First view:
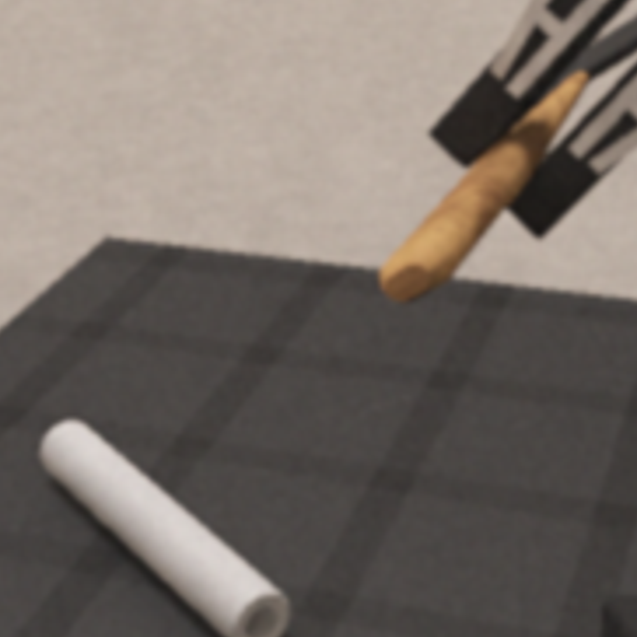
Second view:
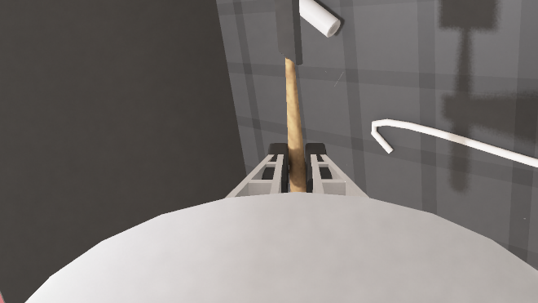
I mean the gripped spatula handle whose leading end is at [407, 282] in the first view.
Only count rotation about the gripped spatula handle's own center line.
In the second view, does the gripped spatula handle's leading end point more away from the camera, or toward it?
Away

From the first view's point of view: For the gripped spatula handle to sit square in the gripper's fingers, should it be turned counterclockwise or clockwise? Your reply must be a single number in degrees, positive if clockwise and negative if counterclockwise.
-15

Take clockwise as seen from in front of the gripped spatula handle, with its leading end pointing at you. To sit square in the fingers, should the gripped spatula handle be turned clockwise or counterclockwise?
Counterclockwise
